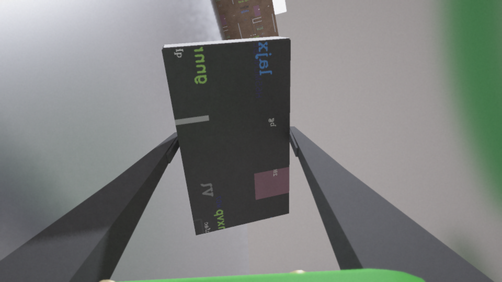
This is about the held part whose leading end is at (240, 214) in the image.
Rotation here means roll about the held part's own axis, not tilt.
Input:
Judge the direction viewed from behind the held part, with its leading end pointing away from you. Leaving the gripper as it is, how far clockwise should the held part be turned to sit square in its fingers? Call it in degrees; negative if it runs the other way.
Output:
14.3
